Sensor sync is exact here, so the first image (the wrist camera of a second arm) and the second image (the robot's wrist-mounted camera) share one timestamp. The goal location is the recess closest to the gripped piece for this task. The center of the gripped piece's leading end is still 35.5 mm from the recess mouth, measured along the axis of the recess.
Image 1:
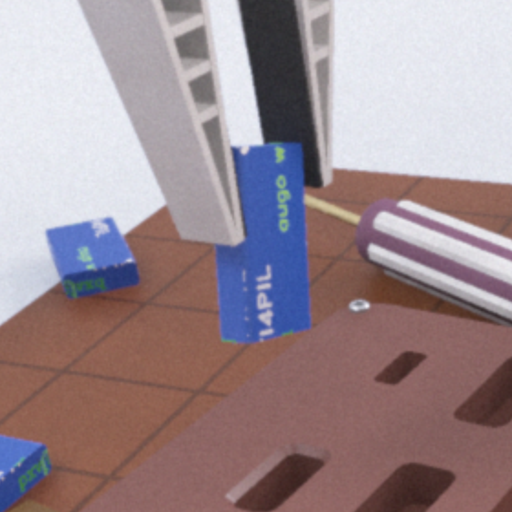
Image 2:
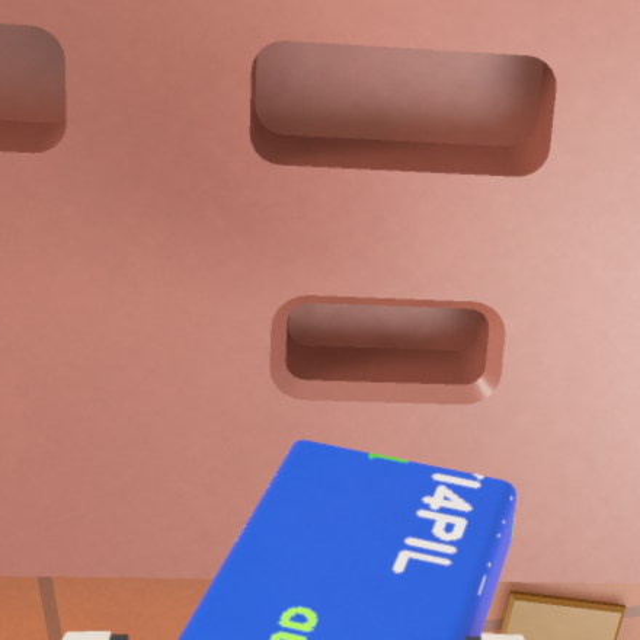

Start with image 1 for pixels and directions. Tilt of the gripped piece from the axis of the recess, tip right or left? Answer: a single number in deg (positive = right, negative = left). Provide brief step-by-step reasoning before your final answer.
Tip at (267, 334)
30 mm back along its center line: (258, 185)
If it were straight, that would be at (246, 197)
The difference has a component of 14.4 px right
At about 5.14 px/mm, that's 14.4 / 5.14 = 2.8 mm
Its tail end leans asin(2.8 / 30) = 5° that way, so its tip points left
=> -5
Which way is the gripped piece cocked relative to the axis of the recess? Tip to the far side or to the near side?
near side
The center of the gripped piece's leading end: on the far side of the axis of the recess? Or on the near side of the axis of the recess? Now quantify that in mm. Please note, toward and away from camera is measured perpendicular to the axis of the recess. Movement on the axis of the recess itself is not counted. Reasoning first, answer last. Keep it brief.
Image 1: tip at (267, 334), recess at (279, 476)
Image 2: tip at (401, 493), recess at (388, 351)
Let g be the gap along the axis, d the offset away from image 1's camera, and s the offset to the right in image 1
s ≈ 2.1 mm
In image 1 it looks 29.1 mm out along the axis: 0.84 g + 0.54 d = 29.1
In image 2 it looks 0.3 mm across the axis (right is positive): -0.85 d - 0.53 s = 0.3
Solving: g = 35.7 mm, d = -1.7 mm
=> 1.7 mm to the near side
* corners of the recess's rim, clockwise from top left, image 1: (227, 500), (290, 445), (327, 454), (266, 510)
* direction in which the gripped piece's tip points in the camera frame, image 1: [0.02, 0.97, 0.23]
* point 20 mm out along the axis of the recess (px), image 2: (393, 436)
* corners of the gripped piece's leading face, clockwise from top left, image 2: (291, 436), (518, 482), (510, 550), (290, 504)
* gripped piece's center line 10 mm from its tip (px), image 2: (369, 563)
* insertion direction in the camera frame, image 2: [-0.11, -0.36, 0.93]
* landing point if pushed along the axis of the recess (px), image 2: (389, 330)
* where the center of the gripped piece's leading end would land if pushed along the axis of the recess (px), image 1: (289, 479)
